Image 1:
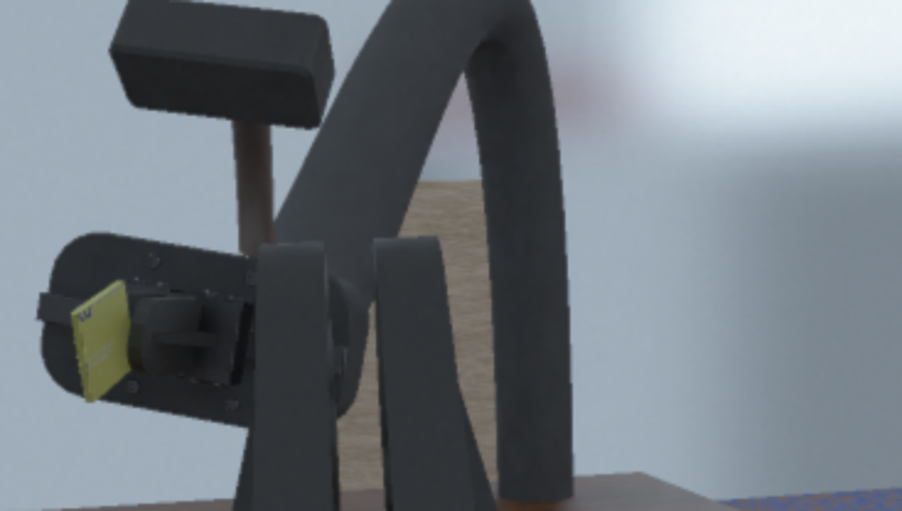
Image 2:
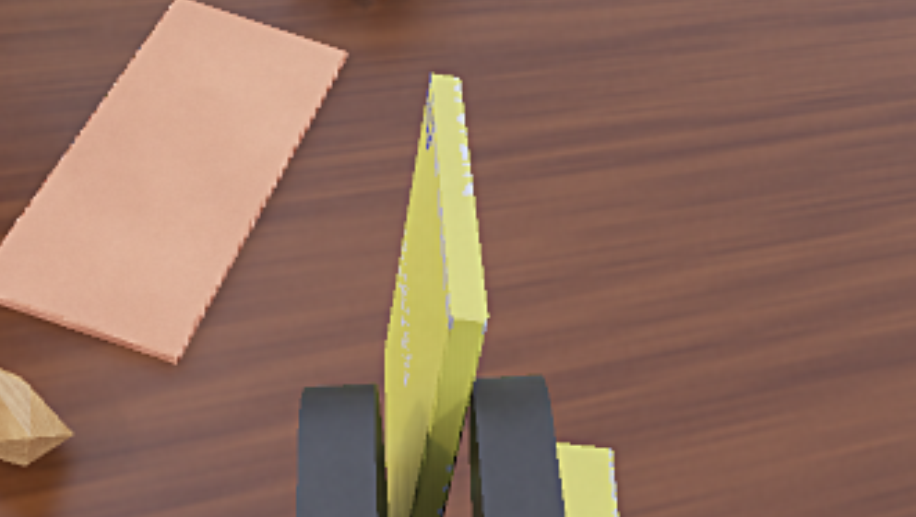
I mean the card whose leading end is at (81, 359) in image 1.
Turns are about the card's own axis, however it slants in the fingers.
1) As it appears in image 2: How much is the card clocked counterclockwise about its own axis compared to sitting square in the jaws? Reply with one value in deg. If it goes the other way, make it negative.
-12
